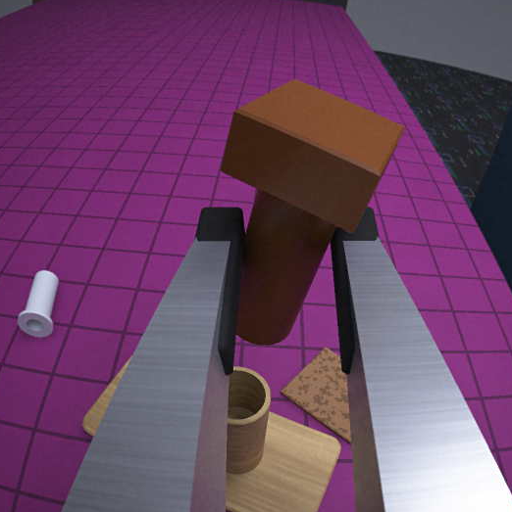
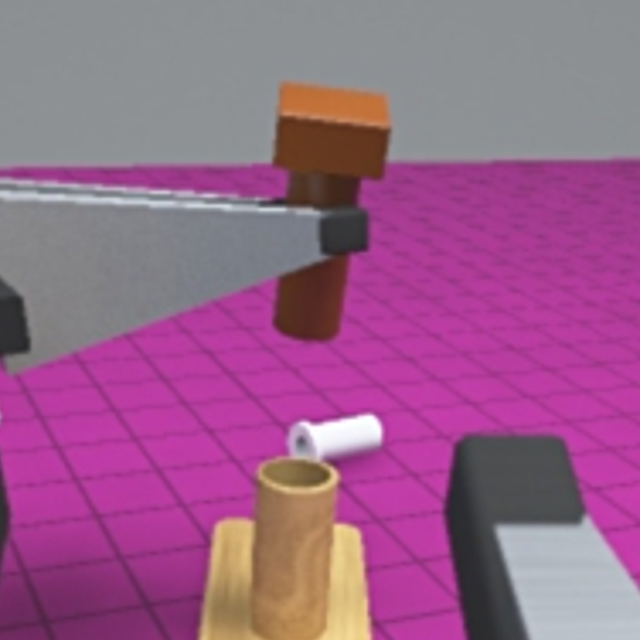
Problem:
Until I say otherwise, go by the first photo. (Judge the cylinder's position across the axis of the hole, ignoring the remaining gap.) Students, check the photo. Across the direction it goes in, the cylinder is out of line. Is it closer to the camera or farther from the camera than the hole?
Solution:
Closer
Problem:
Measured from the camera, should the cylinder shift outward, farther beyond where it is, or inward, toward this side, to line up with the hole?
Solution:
Outward
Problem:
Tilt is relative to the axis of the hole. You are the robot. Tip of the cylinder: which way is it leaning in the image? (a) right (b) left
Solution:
b
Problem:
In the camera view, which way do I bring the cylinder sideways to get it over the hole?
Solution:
To the left
